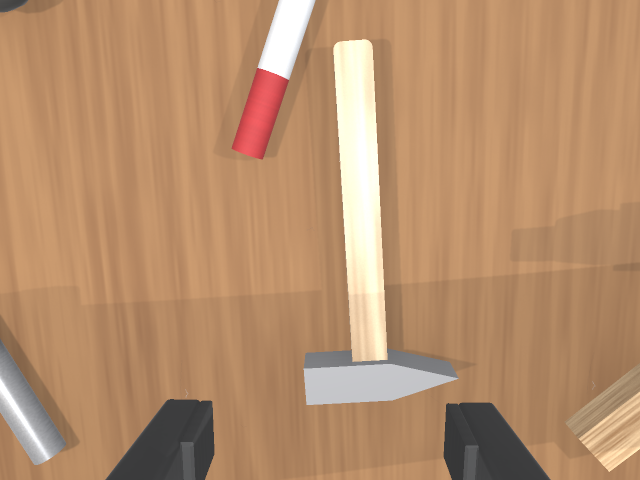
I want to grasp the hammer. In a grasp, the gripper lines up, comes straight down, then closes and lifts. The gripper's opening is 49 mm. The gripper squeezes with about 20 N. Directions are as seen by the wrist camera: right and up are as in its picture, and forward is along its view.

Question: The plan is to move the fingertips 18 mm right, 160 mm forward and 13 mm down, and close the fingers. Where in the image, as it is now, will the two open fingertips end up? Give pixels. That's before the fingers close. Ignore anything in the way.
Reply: (310, 339) and (403, 340)

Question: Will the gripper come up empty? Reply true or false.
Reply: false

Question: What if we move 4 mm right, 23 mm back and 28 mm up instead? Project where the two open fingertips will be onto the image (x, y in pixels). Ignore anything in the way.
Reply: (211, 308) and (505, 311)

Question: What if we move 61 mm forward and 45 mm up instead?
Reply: (252, 223) and (399, 224)

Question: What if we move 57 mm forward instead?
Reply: (250, 362) and (401, 363)

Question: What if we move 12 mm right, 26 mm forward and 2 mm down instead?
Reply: (281, 399) and (467, 401)
